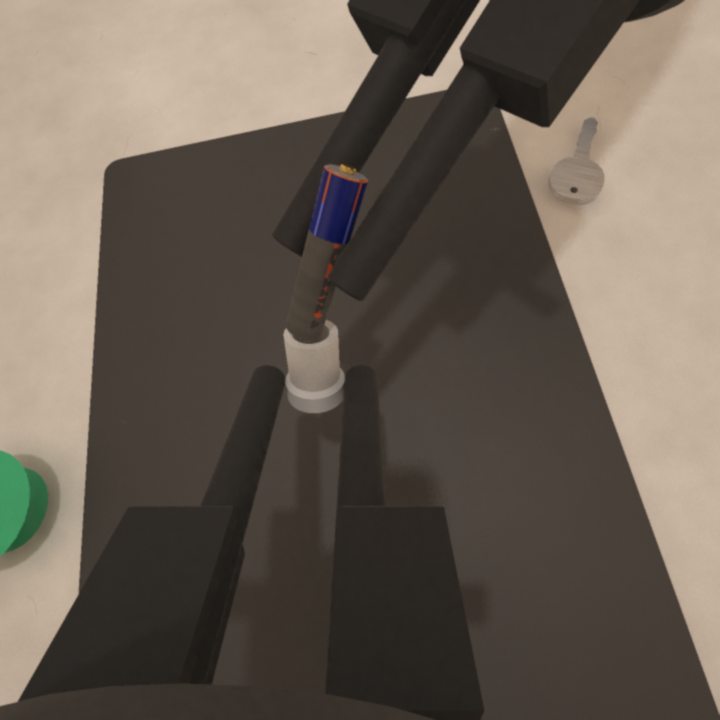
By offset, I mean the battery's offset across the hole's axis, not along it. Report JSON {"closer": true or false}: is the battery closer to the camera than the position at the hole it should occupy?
{"closer": true}
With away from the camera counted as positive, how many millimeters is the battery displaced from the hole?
-2 mm
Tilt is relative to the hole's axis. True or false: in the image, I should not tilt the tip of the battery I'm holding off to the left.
True
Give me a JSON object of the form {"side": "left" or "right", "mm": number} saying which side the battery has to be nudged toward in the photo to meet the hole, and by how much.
{"side": "right", "mm": 2}
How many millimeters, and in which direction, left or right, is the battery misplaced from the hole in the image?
2 mm, left
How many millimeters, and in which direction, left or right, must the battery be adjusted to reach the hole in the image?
2 mm, right
